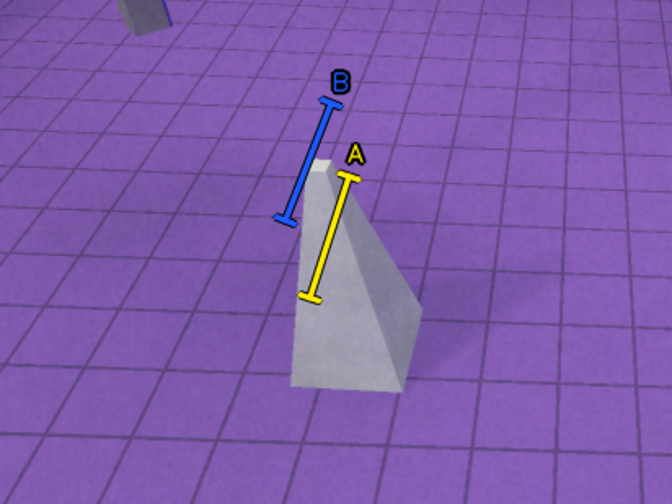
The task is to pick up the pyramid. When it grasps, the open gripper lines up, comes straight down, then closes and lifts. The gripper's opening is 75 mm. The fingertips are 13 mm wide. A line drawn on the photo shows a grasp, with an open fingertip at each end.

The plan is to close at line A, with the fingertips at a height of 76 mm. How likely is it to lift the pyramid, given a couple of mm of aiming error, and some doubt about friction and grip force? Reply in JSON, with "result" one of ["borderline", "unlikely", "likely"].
{"result": "likely"}
